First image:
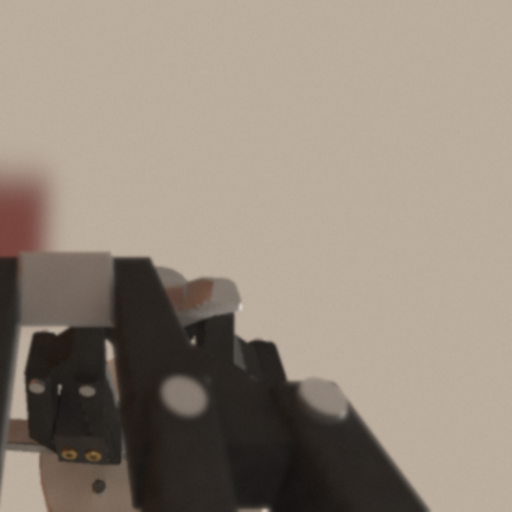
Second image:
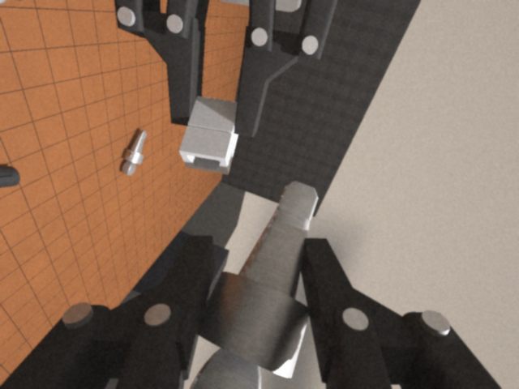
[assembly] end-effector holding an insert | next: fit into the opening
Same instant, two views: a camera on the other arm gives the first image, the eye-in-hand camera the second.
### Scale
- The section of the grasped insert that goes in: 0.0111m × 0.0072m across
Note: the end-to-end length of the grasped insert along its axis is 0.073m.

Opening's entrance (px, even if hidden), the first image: (65, 295)
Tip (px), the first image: (225, 291)
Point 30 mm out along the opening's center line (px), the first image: (65, 300)
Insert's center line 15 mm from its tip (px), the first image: (192, 299)
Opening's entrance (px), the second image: (205, 163)
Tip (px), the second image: (303, 187)
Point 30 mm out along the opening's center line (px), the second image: (180, 249)
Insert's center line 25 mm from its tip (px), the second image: (277, 255)
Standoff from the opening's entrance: 2.5 mm
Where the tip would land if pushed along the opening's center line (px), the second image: (303, 181)
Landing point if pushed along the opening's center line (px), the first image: (229, 291)

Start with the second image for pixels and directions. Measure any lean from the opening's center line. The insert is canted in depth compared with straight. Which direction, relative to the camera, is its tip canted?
Away from the camera

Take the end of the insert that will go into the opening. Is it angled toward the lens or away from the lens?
Away from the lens

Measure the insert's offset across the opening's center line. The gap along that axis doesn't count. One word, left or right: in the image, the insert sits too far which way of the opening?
right

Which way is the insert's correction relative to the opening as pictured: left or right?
Left

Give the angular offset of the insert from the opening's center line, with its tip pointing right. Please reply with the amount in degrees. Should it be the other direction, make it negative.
13

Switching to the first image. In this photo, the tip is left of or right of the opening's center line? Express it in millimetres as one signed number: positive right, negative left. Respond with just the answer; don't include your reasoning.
34.5

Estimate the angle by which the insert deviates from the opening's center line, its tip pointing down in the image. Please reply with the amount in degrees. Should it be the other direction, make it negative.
-4

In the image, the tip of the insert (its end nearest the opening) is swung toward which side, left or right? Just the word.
right

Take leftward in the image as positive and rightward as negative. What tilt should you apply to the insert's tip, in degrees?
13°

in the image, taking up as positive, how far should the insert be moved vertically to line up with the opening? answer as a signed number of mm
-0.9 mm

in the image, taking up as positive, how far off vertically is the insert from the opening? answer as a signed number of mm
+0.9 mm
